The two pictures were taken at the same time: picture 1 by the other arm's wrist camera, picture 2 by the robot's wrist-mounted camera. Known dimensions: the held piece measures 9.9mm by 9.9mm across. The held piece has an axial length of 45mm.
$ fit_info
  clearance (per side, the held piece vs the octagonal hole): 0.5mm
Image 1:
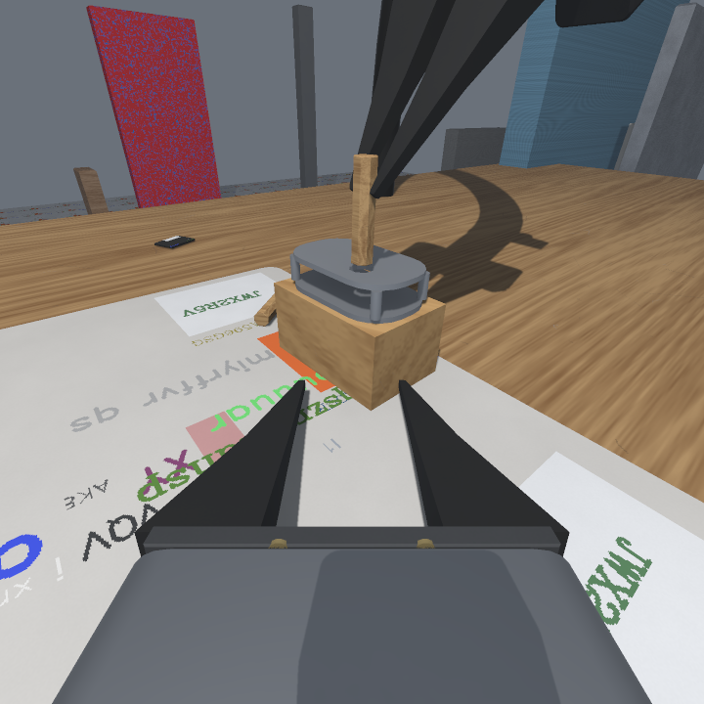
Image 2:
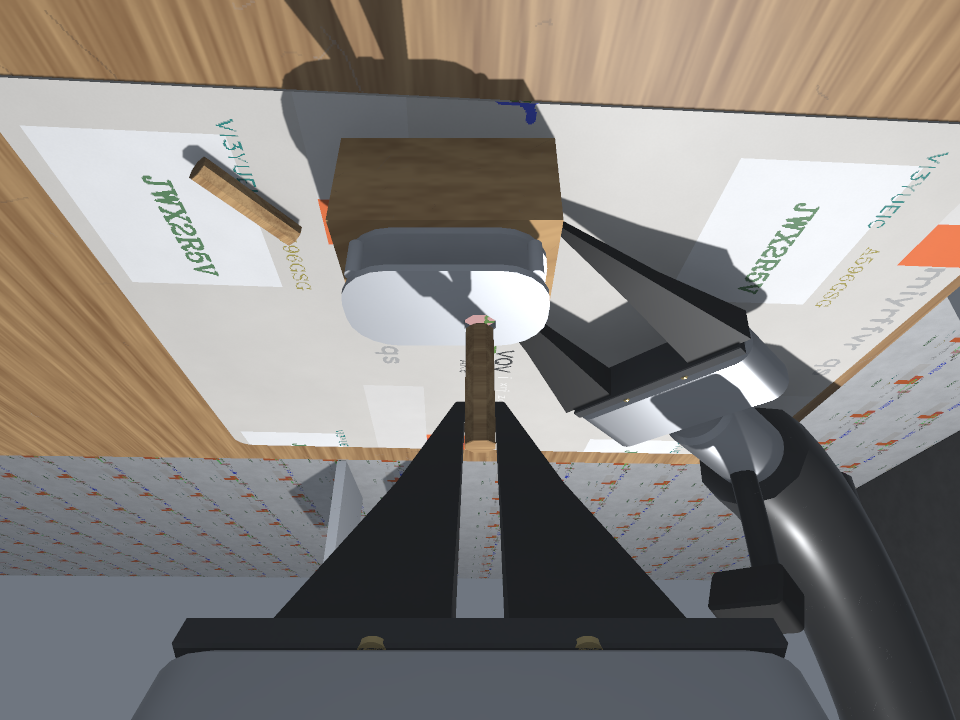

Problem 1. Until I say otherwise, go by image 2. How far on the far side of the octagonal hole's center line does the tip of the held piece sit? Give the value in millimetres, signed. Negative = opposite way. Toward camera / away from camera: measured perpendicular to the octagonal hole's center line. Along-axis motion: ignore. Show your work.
Image 2: tip at (479, 330), octagonal hole at (479, 324)
Image 1: tip at (361, 262), octagonal hole at (361, 268)
Let g be the gap along the axis, d the offset away from image 2's camera, and s the offset to the right in image 2
s ≈ -0.1 mm
In image 2 it looks 2.2 mm out along the axis: 0.82 g + 0.57 d = 2.2
In image 1 it looks 2.7 mm out along the axis: 0.94 g - 0.24 d - 0.25 s = 2.7
Solving: g = 2.8 mm, d = -0.2 mm
Answer: -0.2
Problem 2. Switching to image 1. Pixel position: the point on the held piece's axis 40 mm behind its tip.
(365, 168)
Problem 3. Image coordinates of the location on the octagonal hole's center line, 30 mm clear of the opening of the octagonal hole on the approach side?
(363, 201)
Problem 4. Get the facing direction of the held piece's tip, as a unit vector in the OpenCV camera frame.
[-0.02, 0.84, 0.54]
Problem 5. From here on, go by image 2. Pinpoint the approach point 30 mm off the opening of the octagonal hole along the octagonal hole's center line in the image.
(479, 397)
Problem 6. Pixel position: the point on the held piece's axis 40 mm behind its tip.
(480, 432)
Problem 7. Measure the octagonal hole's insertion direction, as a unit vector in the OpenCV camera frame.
[0.00, -0.85, 0.52]
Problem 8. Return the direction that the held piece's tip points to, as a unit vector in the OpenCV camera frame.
[0.00, -0.85, 0.52]
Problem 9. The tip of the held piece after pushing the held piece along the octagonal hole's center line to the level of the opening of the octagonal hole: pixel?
(479, 324)
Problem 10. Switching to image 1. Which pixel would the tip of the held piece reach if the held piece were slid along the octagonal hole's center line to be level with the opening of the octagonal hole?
(361, 268)
